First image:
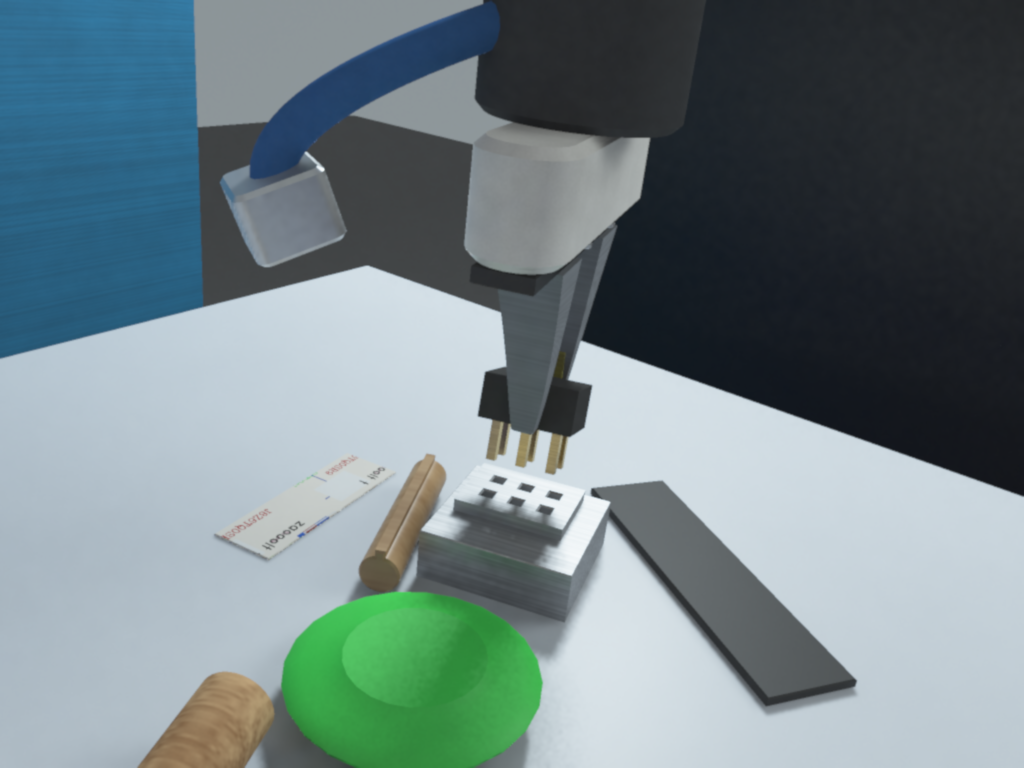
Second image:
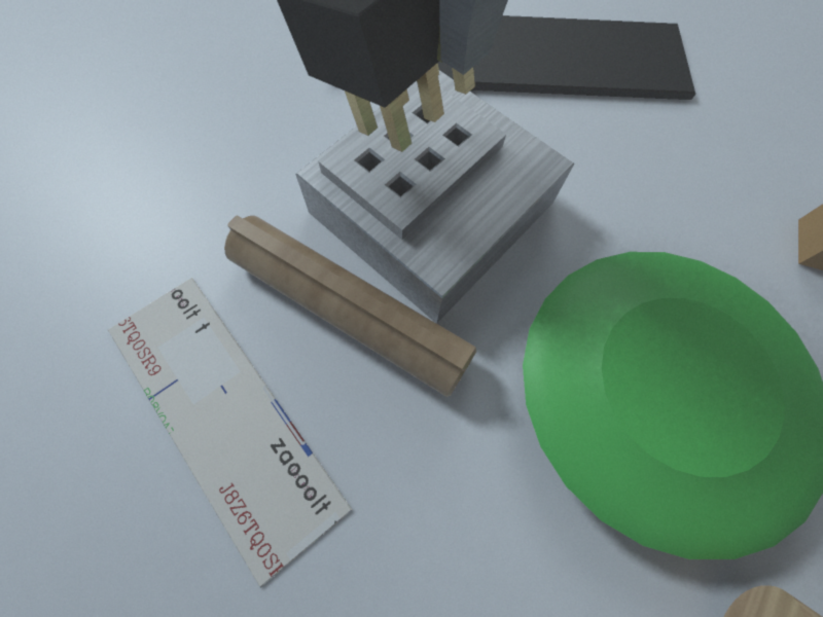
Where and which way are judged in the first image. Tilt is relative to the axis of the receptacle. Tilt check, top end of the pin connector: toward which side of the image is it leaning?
Right
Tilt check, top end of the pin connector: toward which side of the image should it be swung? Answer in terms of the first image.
Left
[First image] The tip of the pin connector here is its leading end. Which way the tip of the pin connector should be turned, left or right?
It should be turned to the right.
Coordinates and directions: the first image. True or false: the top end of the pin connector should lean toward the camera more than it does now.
True
